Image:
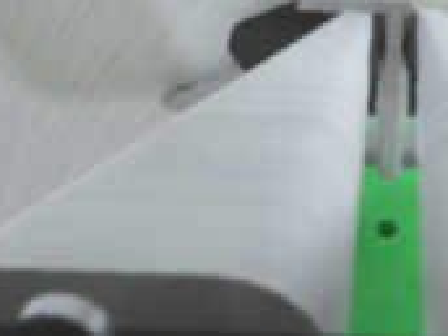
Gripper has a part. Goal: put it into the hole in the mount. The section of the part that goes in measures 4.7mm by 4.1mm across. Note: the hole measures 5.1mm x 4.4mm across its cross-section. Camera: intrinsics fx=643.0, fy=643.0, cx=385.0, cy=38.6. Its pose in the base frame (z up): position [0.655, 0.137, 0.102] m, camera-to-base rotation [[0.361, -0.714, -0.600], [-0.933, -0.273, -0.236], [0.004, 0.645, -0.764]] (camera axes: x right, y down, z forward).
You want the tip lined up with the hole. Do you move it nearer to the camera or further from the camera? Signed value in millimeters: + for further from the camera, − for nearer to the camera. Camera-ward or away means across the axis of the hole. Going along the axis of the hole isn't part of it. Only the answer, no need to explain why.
-0.8
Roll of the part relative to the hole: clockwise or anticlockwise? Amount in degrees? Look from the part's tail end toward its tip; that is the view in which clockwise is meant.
Unclear from this view: probably between 24 degrees clockwise and 8 degrees anticlockwise. A closer look or another angle would help.
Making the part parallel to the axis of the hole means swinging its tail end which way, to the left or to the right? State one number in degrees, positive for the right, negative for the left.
0
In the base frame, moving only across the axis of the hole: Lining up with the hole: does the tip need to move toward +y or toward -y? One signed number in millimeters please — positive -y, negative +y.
-0.1
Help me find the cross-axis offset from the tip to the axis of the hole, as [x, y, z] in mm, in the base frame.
[0.0, 0.1, 0.8]
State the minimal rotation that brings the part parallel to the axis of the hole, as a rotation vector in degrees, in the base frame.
[0, 0, 0]
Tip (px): [388, 172]
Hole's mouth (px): [386, 228]
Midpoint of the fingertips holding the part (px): [394, 33]
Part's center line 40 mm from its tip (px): [395, 10]
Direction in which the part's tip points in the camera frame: [-0.02, 0.76, 0.64]
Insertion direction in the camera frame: [-0.02, 0.76, 0.64]
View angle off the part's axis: 38 degrees
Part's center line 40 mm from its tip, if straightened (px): [395, 10]
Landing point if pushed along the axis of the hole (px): [386, 225]
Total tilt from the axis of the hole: 0 degrees
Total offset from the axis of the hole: 0.8 mm
